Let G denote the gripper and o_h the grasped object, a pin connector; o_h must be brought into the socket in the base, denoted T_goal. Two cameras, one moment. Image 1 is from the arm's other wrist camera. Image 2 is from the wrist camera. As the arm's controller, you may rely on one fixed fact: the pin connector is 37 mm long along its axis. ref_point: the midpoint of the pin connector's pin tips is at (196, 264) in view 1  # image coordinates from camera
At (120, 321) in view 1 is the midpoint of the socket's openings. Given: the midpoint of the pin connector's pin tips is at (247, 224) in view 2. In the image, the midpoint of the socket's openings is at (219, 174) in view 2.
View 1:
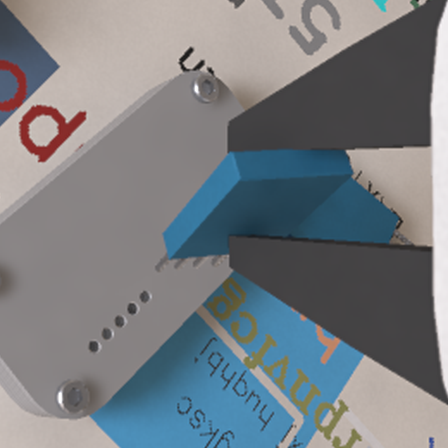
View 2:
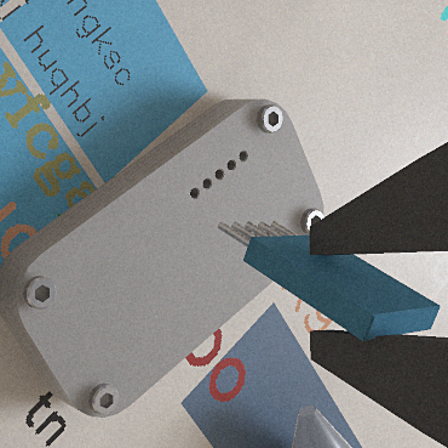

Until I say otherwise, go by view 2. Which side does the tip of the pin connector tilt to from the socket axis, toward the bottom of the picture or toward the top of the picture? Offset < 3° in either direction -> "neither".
Up

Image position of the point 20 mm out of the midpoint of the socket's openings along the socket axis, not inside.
(285, 181)

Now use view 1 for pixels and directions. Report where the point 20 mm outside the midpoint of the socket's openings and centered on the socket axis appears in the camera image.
(178, 316)

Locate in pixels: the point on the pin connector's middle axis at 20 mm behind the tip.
(244, 214)

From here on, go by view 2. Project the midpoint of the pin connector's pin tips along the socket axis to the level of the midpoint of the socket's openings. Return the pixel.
(191, 214)

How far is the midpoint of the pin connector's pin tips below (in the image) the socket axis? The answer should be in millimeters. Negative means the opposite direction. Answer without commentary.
8.7

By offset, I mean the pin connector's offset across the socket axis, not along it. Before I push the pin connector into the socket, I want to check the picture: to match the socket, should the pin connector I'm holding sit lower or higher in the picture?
higher

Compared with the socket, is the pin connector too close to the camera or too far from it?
Too close

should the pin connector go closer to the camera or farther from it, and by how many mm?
farther from the camera, 5.4 mm

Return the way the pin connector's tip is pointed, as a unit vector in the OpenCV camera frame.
[-0.63, -0.44, 0.64]

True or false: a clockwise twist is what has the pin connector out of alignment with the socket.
True

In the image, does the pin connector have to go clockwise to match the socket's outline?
No.

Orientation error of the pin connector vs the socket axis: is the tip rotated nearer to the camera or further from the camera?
Nearer

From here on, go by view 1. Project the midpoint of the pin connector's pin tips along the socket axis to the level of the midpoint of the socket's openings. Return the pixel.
(144, 273)
